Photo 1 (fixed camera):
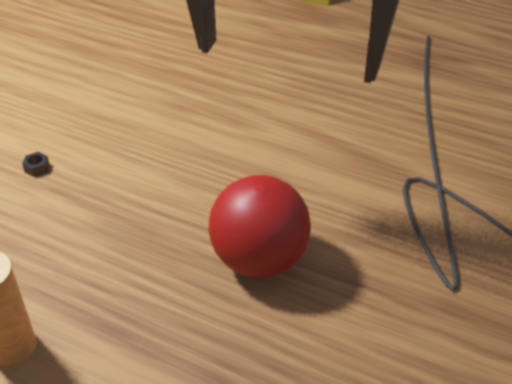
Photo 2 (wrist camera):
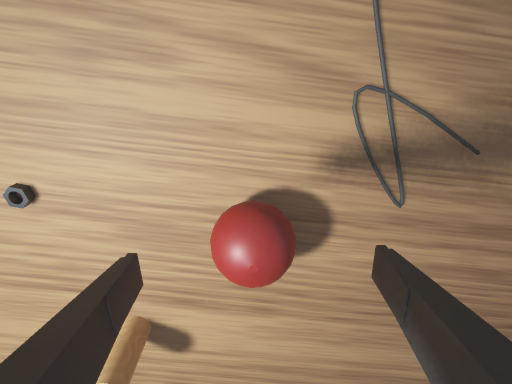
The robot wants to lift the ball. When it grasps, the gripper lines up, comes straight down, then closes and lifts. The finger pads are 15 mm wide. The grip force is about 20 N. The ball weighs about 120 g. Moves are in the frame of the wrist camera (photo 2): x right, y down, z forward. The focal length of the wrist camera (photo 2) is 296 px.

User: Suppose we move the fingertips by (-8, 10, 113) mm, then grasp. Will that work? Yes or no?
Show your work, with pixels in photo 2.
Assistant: Open fingertips: (183, 246) and (311, 242)
Their height above the table: 42 mm
Way in: clear.
The fingers overlap it by 31 mm from their tips.
Width at the pads: 71 mm
Once gripped, the pads press on it about 10° from head-on.
Weight: about 120 g
Center of mass: (253, 243), 3 mm horizontally from the middle of where it's gripped
The pads can hold that.
Answer: Yes

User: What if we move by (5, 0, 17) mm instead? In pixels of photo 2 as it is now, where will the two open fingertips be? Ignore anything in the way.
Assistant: (164, 260) and (370, 253)

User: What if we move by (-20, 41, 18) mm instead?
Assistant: (115, 338) and (320, 331)

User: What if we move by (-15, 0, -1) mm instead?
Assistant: (106, 269) and (340, 262)

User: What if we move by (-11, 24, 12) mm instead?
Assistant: (128, 311) and (342, 304)
